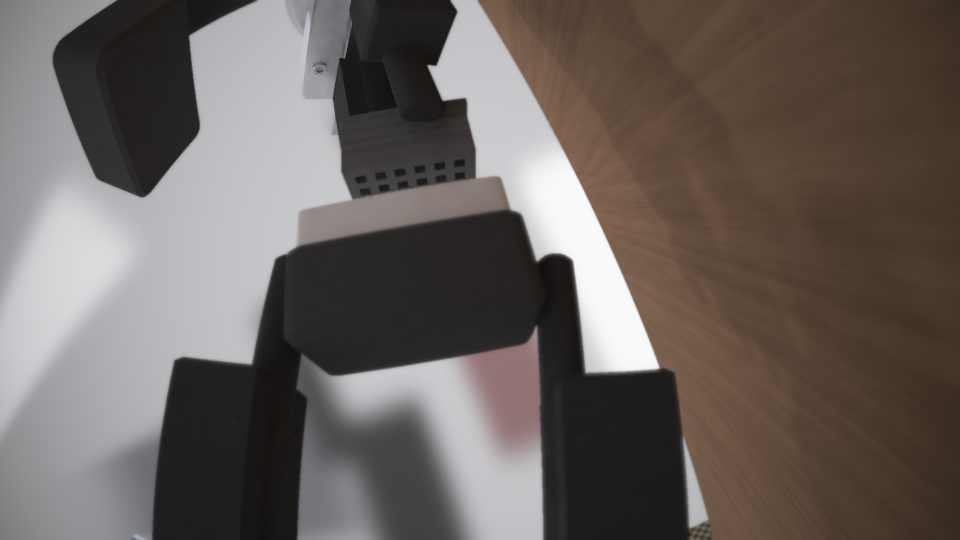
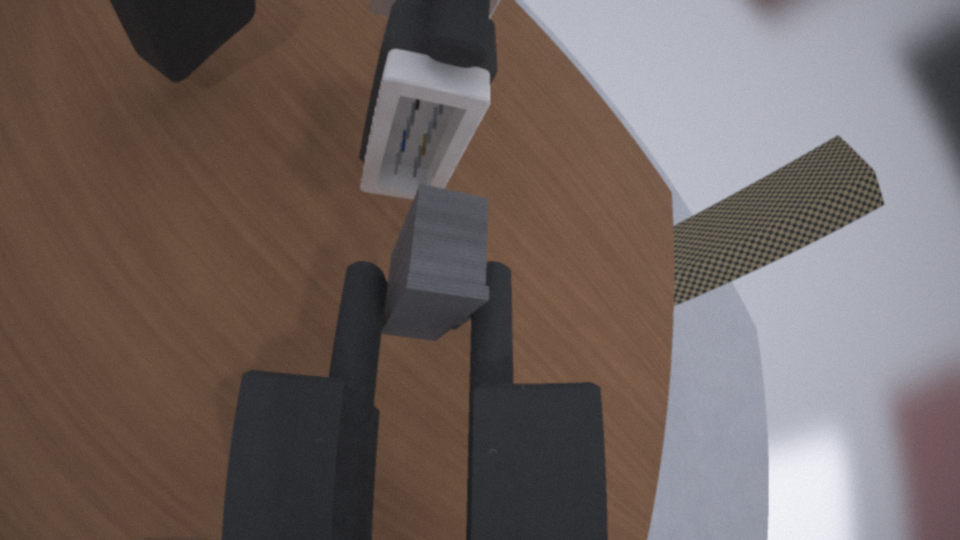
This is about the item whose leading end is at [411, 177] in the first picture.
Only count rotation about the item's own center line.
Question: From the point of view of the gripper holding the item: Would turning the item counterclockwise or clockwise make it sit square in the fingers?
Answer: counterclockwise
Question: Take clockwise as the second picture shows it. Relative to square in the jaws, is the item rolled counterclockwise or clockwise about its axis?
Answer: clockwise
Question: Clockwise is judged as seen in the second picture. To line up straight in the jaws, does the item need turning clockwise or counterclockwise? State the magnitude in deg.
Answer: 21° counterclockwise
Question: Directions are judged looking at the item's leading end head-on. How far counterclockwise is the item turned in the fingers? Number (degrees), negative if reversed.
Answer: +21
